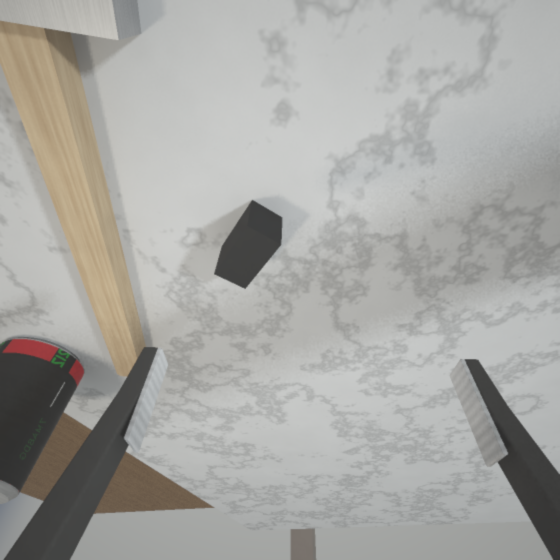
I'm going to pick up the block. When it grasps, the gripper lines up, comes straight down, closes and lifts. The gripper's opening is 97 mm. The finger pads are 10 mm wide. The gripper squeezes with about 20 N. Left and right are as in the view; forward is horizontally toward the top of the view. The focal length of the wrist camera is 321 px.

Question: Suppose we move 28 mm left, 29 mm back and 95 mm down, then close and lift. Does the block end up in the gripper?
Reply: Yes.
